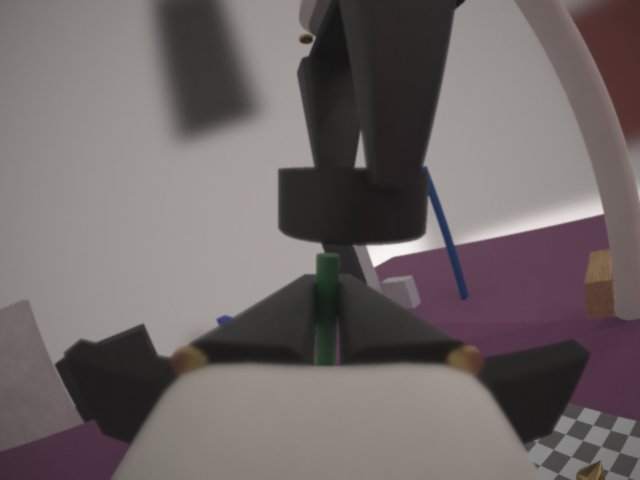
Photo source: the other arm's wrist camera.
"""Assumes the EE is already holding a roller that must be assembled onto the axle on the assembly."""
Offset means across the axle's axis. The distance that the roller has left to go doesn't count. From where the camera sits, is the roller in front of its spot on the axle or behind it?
behind

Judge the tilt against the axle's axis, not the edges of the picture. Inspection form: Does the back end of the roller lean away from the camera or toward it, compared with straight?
The back end leans 4° toward the camera.

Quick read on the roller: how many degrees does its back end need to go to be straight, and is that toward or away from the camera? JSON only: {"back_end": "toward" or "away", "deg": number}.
{"back_end": "away", "deg": 4}

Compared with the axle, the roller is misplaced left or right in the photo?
Right

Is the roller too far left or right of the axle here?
right

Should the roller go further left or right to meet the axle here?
left
